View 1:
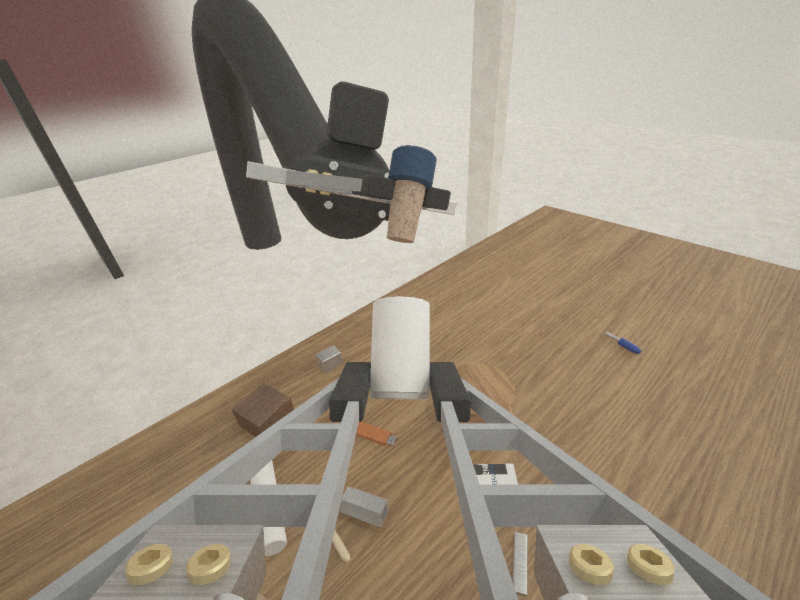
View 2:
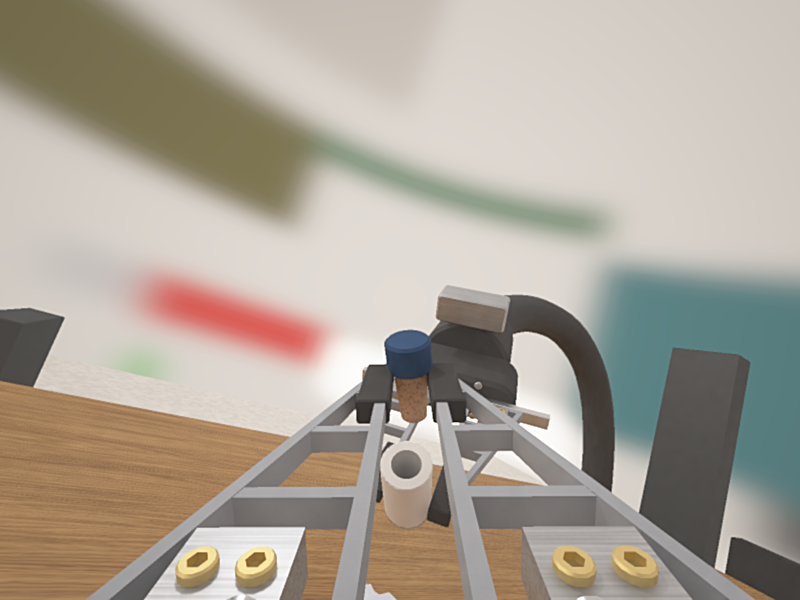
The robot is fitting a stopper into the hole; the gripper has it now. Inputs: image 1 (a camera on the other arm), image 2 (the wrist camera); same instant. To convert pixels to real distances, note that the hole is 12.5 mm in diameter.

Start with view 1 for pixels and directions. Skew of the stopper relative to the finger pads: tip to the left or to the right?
left
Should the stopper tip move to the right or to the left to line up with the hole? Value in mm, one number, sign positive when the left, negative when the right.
-0.9
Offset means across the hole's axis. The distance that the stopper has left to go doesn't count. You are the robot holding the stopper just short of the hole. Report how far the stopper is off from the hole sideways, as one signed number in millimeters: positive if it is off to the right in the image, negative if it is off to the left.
-0.9 mm
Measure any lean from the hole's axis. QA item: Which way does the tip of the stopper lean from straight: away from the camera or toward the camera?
The tip leans 14.0° away from the camera.
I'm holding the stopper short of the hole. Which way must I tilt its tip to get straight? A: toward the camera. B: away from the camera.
A
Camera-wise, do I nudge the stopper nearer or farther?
farther
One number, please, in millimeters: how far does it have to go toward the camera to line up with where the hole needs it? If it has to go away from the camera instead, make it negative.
-8.2 mm
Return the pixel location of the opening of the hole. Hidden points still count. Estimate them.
(401, 303)
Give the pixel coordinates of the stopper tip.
(400, 240)
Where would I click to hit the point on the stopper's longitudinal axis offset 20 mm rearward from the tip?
(409, 186)
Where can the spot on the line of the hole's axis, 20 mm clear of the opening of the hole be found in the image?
(402, 253)
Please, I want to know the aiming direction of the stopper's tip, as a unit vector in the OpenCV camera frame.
[-0.17, 0.99, -0.01]
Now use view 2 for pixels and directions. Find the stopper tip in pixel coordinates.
(414, 414)
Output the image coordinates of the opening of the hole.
(406, 464)
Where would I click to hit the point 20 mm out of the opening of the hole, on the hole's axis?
(405, 435)
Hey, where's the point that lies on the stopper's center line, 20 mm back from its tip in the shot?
(410, 369)
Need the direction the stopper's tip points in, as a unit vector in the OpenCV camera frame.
[0.09, 0.93, 0.36]
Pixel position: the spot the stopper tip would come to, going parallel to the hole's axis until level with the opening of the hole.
(414, 447)
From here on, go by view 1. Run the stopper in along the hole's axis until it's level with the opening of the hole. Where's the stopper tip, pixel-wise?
(399, 298)
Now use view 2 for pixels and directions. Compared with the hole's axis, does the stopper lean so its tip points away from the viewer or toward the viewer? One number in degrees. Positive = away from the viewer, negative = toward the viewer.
-16.0
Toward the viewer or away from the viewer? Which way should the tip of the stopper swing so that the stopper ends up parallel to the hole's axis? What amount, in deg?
16.0° away
